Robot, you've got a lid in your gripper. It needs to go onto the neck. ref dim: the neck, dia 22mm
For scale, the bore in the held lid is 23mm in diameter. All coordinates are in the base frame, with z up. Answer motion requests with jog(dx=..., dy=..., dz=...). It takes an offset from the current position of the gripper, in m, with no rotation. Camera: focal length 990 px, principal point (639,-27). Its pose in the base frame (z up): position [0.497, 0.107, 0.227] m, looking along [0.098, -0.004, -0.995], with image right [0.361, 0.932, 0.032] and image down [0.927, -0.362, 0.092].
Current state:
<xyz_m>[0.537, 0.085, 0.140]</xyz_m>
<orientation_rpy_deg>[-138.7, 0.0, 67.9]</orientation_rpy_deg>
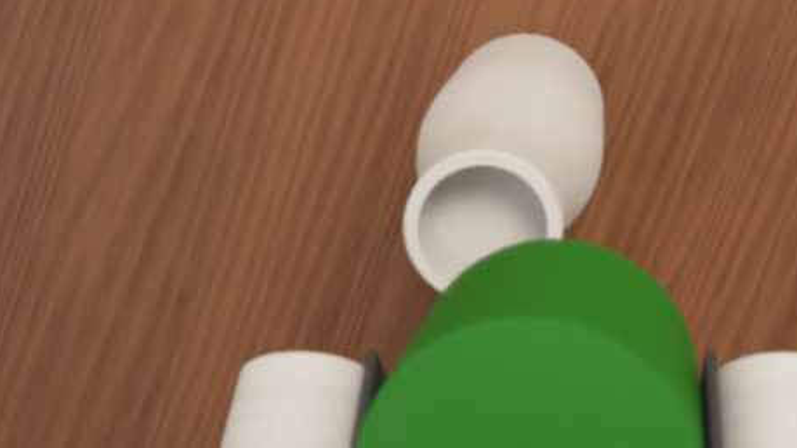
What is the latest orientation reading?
[-138.7, 0.0, 67.9]

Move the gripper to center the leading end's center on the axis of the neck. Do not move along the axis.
jog(dx=-0.005, dy=-0.011, dz=0.000)
